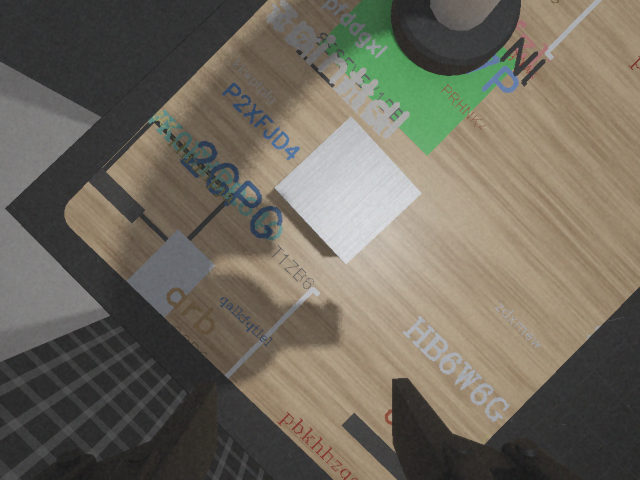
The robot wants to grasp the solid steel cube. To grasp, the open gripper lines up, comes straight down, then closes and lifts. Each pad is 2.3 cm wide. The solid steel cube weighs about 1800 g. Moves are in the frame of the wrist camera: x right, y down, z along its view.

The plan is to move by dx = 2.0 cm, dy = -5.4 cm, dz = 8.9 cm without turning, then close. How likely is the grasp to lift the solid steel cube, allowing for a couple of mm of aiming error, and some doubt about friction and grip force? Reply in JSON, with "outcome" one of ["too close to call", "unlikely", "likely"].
{"outcome": "unlikely"}

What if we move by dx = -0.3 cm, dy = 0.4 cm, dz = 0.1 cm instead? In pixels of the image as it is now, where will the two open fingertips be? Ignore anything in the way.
(209, 425) and (383, 420)

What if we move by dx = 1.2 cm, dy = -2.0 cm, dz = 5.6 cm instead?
(273, 320) and (394, 318)

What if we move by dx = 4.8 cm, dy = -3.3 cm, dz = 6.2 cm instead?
(343, 294) and (459, 292)

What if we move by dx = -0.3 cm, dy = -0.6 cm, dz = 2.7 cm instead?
(227, 370) and (371, 367)
